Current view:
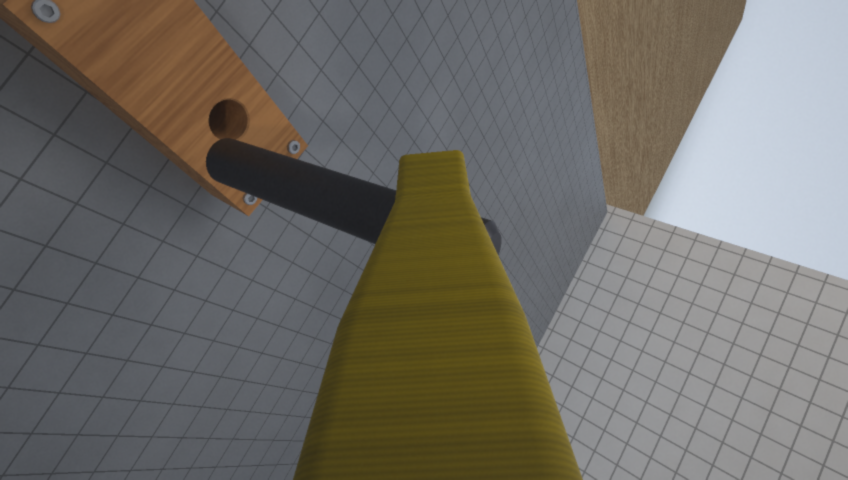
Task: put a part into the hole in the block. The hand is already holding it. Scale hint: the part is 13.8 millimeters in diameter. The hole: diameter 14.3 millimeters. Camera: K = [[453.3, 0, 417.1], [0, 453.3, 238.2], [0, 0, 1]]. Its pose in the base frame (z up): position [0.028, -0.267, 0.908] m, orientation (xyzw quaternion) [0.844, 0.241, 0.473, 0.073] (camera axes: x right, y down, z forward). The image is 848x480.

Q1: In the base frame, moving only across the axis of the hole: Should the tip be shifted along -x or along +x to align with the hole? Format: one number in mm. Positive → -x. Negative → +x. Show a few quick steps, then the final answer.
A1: Move down in the image ≈ -12.2 mm, along [0.16, -0.99, 0.00]
Move farther from the camera ≈ 9.4 mm, along [0.99, 0.16, 0.00]
x: -12.2 × 0.16 + 9.4 × 0.99 = 7.4 mm
So: -7.4

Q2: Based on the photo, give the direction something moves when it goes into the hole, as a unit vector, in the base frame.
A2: [0.00, 0.00, -1.00]

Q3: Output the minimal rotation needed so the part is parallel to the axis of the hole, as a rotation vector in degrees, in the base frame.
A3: [5, -4, 0]

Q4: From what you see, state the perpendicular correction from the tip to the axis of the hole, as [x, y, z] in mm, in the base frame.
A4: [7.2, 13.6, 0.0]

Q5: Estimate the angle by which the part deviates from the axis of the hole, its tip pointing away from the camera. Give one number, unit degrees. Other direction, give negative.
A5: -5

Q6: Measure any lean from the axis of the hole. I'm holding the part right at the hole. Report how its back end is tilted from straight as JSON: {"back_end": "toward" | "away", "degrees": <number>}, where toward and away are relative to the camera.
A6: {"back_end": "away", "degrees": 5}

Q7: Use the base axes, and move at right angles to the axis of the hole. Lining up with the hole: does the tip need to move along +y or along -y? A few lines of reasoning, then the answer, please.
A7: Move down in the image ≈ -12.2 mm, along [0.16, -0.99, 0.00]
Move farther from the camera ≈ 9.4 mm, along [0.99, 0.16, 0.00]
y: -12.2 × -0.99 + 9.4 × 0.16 = 13.6 mm
So: +y

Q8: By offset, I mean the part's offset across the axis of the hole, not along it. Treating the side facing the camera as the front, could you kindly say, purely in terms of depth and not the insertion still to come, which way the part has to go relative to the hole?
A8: Toward the back

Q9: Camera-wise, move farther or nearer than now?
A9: Farther

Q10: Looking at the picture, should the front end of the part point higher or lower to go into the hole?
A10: higher

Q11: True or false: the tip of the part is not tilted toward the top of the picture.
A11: True

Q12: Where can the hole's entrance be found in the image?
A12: (229, 121)

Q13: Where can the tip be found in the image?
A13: (222, 159)

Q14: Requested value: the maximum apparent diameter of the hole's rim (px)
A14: 42 px

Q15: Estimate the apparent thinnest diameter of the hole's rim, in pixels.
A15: 39 px

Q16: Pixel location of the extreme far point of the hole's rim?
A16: (246, 129)

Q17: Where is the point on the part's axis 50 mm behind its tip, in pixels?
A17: (346, 203)

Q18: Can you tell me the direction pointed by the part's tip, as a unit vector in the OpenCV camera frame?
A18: [-0.83, -0.30, 0.47]

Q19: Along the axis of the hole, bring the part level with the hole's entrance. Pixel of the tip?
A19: (190, 144)

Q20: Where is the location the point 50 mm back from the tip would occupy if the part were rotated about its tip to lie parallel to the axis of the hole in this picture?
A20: (331, 212)

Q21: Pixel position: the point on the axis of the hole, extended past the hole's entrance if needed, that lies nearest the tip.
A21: (262, 134)

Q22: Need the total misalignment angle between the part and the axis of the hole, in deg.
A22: 6°
